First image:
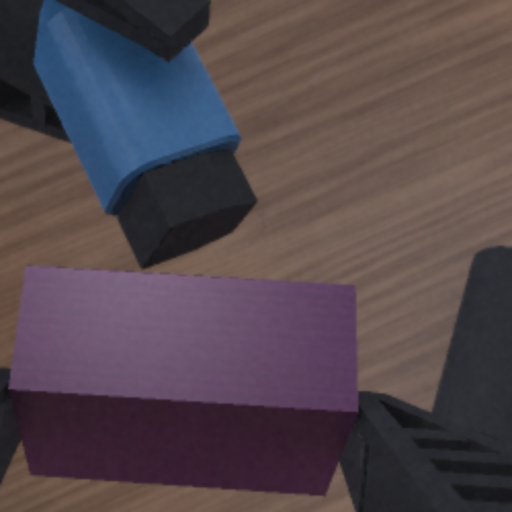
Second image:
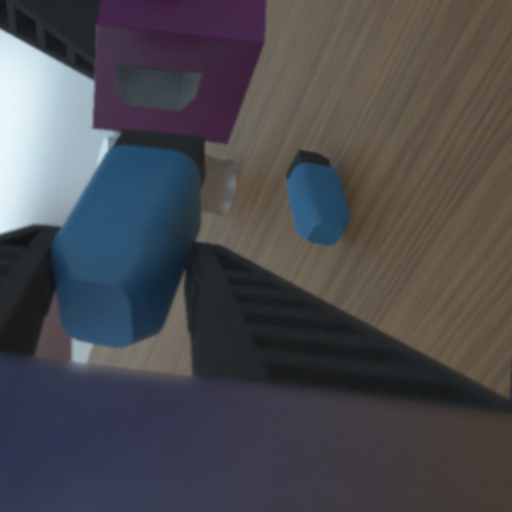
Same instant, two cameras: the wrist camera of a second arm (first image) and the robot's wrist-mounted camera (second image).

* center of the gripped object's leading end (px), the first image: [201, 233]
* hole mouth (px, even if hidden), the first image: [185, 319]
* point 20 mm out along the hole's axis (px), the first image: [193, 186]
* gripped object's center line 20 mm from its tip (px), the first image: [138, 107]
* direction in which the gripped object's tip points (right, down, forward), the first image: [0.42, 0.88, -0.24]
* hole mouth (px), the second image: [155, 89]
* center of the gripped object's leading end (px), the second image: [165, 165]
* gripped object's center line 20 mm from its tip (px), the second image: [133, 232]
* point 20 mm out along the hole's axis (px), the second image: [145, 188]
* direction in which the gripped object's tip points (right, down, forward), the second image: [0.32, -0.50, 0.80]
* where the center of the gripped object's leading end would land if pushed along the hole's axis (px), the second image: [171, 94]
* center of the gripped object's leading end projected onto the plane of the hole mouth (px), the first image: [196, 331]
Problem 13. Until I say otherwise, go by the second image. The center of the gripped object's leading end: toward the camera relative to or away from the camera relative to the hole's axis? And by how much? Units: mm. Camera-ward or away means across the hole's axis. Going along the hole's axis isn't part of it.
1.5 mm away
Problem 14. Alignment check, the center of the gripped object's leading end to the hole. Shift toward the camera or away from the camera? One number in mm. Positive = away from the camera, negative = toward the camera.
-1.5
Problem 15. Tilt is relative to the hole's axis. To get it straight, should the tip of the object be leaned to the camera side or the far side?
Lean it 30° to the camera side.
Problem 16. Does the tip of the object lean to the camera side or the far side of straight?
It leans to the far side, by 30°.
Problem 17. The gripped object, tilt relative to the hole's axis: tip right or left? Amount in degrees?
12 degrees right
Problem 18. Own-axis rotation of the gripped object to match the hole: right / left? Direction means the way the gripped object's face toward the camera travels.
right
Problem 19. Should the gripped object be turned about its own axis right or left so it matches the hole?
right
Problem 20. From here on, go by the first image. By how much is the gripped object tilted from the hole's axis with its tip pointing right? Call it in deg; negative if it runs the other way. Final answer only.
29
